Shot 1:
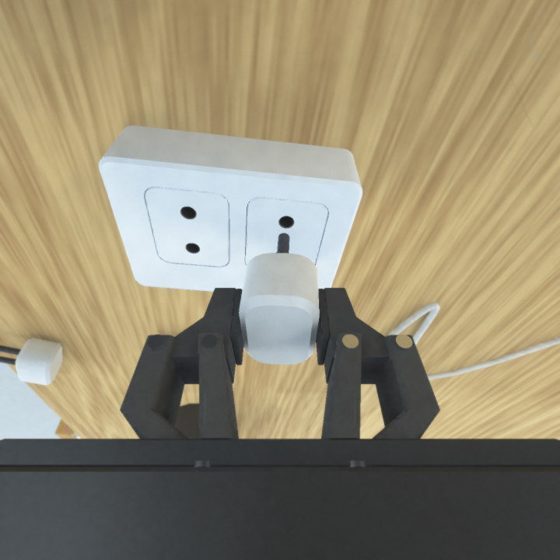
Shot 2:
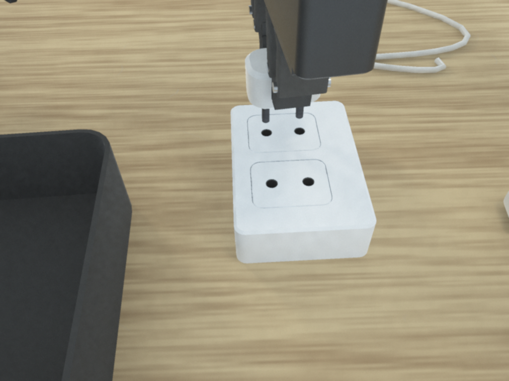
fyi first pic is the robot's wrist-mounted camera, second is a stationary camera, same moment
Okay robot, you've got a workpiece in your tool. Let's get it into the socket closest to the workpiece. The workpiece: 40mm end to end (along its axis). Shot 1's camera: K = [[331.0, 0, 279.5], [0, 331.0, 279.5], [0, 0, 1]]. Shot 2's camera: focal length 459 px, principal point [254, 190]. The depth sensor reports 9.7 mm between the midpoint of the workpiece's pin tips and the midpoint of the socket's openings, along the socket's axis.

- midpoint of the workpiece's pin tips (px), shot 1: [283, 254]
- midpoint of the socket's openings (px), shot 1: [283, 240]
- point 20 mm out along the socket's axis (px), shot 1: [283, 274]
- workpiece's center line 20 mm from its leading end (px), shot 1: [281, 292]
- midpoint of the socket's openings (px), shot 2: [283, 131]
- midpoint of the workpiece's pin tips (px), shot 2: [282, 118]
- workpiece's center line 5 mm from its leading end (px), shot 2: [282, 112]
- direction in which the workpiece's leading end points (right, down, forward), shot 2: [0.03, 0.63, 0.78]
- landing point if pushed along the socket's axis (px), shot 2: [282, 131]
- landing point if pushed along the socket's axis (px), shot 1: [283, 239]
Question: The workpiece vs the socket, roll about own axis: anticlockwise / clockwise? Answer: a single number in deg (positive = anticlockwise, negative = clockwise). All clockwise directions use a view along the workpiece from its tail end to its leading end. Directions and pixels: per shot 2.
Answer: +6
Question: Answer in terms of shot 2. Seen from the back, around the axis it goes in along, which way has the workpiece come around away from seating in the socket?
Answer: Counterclockwise
